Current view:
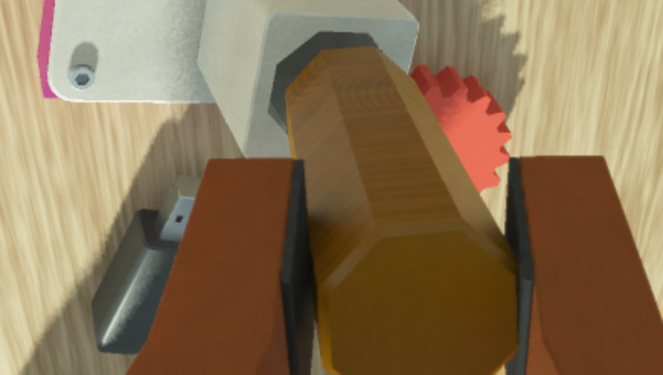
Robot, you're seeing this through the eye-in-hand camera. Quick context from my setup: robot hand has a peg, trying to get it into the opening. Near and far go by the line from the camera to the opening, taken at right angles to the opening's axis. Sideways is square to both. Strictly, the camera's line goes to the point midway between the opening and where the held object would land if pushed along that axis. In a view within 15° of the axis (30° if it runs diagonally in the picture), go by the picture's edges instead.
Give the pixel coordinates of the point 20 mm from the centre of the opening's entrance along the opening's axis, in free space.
[377, 153]
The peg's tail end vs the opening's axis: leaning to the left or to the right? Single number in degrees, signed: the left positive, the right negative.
+5
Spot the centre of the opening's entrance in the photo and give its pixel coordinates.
[332, 89]
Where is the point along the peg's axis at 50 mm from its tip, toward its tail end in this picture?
[398, 245]
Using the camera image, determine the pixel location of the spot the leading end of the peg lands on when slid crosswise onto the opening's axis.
[345, 108]
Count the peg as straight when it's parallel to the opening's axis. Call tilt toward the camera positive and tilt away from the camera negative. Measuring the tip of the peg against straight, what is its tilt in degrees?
-18°
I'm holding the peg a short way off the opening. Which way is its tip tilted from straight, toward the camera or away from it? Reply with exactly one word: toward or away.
away
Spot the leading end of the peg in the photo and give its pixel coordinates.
[350, 108]
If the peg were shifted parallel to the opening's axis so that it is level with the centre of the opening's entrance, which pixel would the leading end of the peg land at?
[337, 89]
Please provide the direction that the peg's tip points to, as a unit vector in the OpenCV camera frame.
[-0.15, -0.22, 0.96]
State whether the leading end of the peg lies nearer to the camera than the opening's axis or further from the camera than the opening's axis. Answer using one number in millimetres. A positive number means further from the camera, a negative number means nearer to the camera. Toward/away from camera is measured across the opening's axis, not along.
+0.6
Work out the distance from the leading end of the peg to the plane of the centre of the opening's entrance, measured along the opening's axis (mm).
6.2 mm
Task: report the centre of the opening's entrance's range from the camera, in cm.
17.4 cm
